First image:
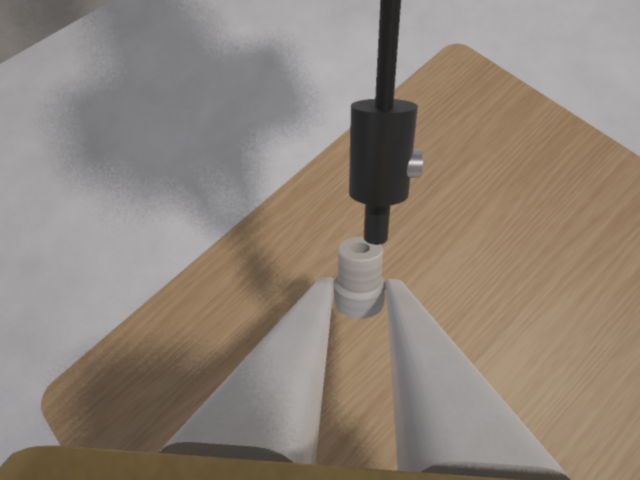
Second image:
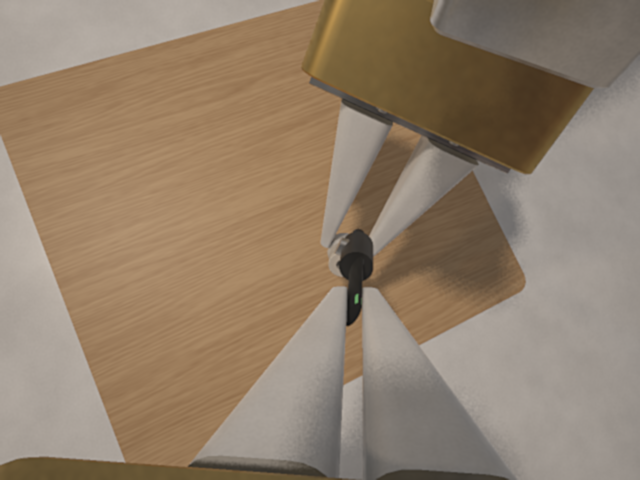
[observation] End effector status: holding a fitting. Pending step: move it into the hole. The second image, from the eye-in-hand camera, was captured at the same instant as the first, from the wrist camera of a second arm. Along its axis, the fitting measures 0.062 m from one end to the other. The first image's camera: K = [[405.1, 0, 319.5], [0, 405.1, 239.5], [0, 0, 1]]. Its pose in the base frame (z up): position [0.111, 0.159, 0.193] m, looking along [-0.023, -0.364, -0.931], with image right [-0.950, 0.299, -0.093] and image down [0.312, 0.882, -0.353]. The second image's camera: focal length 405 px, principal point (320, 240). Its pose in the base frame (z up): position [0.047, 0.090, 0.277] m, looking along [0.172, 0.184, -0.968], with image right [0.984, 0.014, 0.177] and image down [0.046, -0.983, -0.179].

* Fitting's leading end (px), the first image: (375, 238)
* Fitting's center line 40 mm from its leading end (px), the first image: (387, 58)

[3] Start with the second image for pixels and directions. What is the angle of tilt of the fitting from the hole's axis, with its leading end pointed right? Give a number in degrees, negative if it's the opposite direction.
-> 1
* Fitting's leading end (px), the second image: (358, 234)
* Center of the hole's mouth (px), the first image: (360, 247)
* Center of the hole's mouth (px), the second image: (342, 265)
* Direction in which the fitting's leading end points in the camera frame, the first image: [0.01, 0.86, 0.50]
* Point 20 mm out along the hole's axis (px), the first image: (361, 191)

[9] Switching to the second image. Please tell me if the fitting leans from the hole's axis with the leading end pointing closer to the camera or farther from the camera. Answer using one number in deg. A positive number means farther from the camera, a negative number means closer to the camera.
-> 0
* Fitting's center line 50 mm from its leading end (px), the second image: (354, 293)
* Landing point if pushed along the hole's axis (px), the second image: (358, 217)
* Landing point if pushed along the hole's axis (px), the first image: (372, 303)
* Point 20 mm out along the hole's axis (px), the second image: (340, 284)

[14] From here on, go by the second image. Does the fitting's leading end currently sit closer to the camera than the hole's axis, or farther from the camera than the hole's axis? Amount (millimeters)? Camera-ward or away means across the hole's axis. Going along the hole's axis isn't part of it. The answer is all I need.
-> Closer, 27.4 mm

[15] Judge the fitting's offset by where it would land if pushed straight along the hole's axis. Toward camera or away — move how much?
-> 27.4 mm away from the camera.
